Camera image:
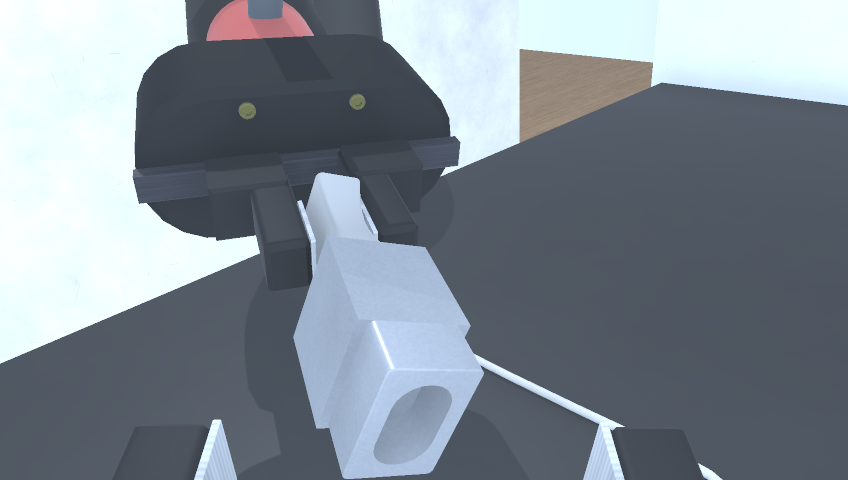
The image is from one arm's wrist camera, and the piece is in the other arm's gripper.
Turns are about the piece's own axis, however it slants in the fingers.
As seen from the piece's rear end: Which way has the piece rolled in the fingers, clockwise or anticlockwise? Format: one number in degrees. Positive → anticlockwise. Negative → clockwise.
18
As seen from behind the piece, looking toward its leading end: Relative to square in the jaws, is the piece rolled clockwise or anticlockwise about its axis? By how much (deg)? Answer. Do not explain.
Anticlockwise, 18°
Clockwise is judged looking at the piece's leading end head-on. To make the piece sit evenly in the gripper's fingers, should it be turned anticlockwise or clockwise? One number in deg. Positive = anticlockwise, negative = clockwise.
18
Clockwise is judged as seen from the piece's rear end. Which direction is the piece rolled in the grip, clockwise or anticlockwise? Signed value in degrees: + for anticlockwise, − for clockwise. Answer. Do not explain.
18
